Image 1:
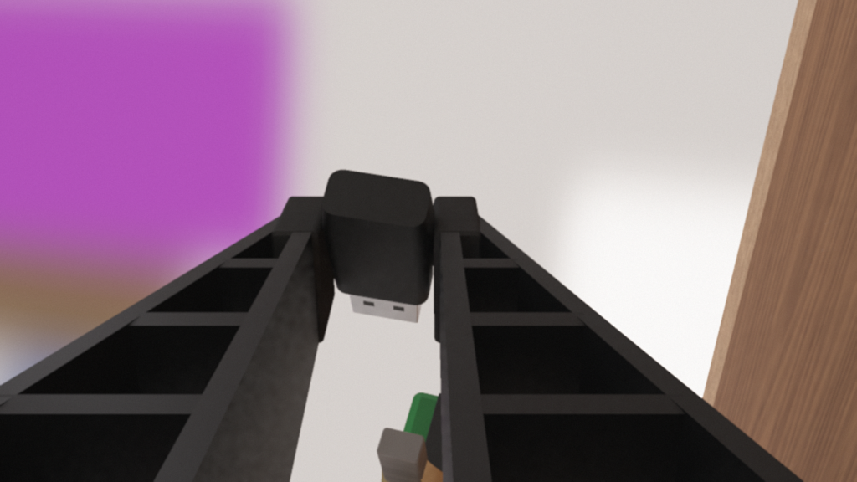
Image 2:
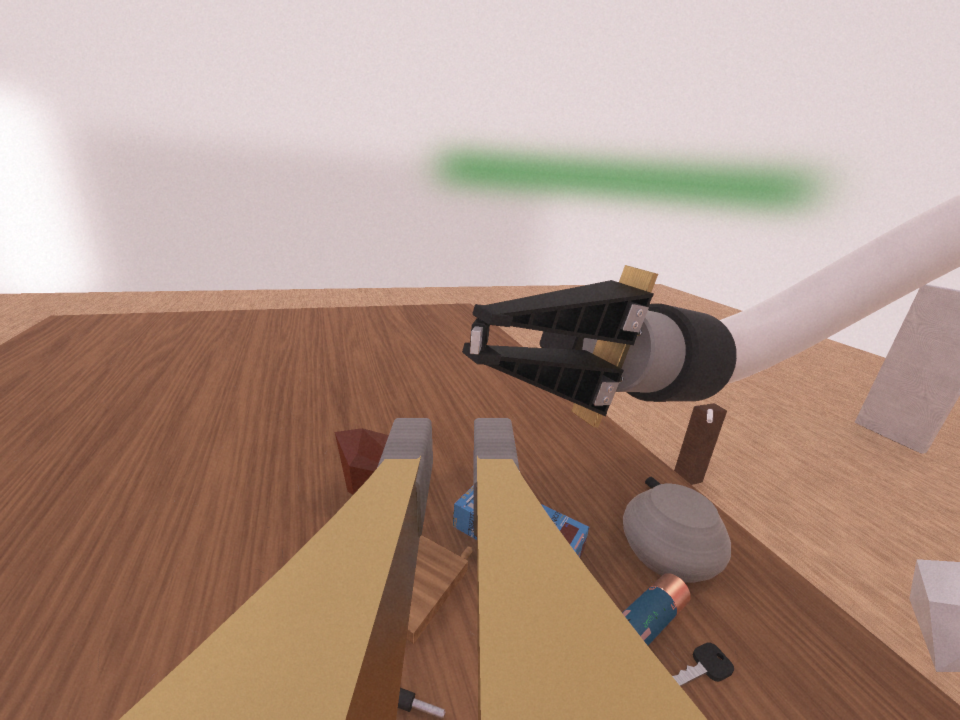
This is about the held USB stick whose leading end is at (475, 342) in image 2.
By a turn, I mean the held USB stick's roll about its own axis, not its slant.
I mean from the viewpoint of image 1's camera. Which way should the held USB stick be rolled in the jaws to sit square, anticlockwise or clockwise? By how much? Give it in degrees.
10 degrees anticlockwise
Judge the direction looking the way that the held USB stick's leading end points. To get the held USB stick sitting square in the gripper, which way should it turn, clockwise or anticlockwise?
anticlockwise
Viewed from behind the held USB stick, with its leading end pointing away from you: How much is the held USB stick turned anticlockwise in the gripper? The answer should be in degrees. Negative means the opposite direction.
-10
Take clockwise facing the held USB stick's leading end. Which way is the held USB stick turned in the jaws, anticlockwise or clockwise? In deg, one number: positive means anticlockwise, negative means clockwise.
+10
